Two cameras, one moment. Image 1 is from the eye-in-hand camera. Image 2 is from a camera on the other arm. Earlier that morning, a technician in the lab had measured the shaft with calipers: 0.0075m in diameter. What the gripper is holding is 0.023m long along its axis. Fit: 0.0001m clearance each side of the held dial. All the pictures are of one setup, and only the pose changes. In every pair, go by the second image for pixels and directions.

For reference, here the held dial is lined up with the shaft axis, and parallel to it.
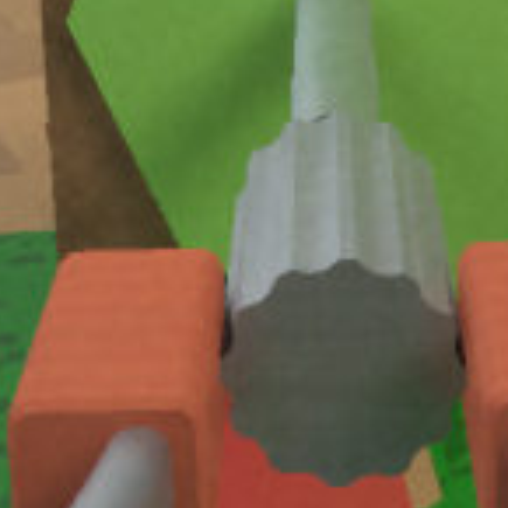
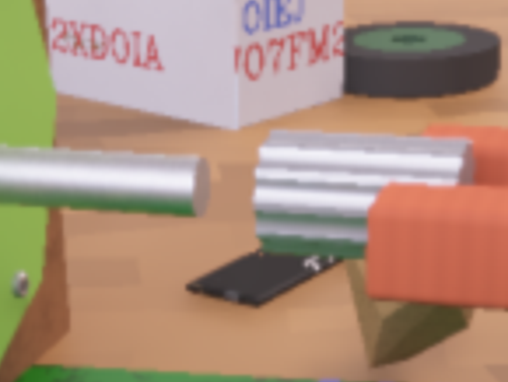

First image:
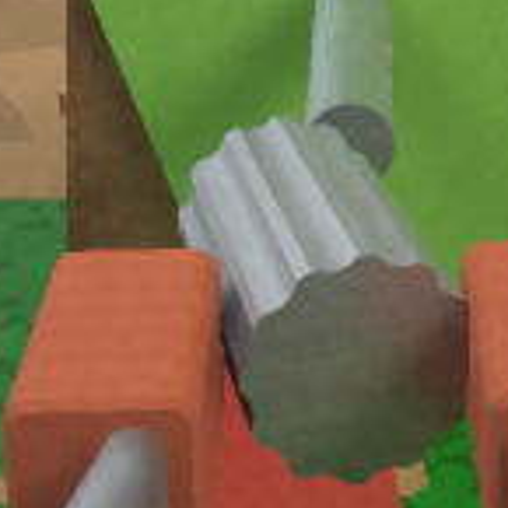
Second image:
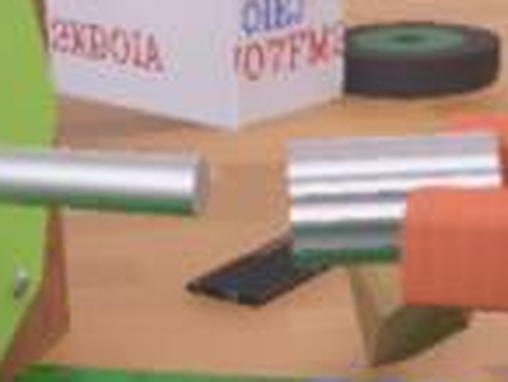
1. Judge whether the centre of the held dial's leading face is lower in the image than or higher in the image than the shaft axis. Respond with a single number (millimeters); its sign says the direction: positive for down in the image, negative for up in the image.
1.4

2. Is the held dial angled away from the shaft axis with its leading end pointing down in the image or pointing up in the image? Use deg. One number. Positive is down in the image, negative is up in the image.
6

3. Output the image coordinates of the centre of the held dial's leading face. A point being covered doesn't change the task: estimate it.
(291, 205)

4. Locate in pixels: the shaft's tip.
(201, 187)

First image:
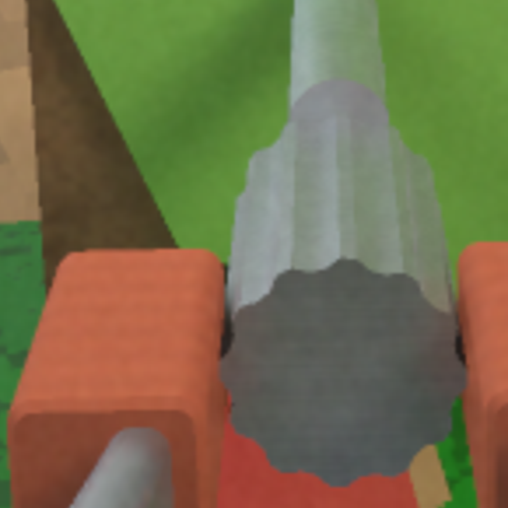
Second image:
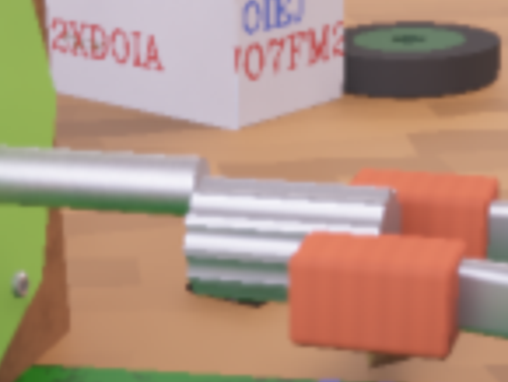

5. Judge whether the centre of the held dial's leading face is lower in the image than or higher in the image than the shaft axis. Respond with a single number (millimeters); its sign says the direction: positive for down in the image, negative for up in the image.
6.0

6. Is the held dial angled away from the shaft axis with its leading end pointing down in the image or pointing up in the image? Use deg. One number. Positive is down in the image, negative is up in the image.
0

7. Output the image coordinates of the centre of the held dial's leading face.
(203, 236)

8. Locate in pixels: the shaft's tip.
(201, 187)

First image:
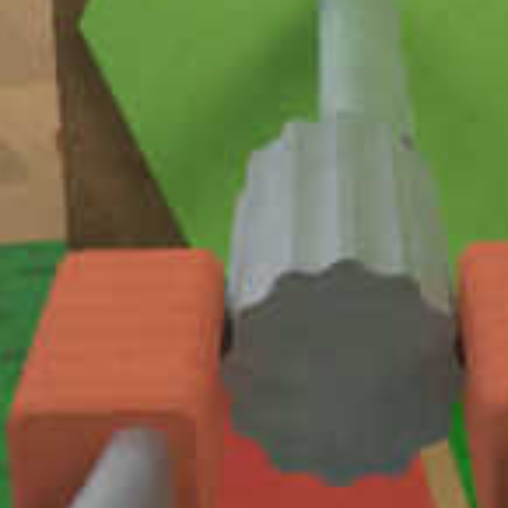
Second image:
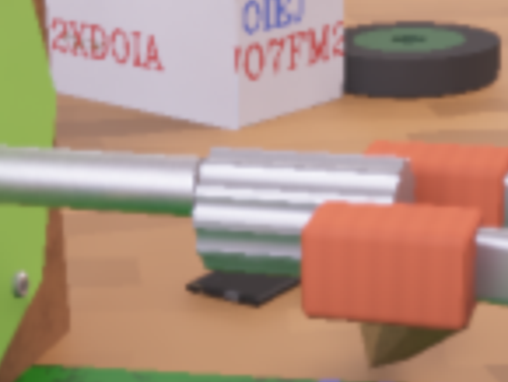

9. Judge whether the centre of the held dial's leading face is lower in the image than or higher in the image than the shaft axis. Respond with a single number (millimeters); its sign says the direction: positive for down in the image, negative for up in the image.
2.5

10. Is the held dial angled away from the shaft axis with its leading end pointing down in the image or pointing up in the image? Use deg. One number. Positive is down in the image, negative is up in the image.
0

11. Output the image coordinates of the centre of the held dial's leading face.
(213, 208)

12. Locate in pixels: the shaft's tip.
(201, 187)
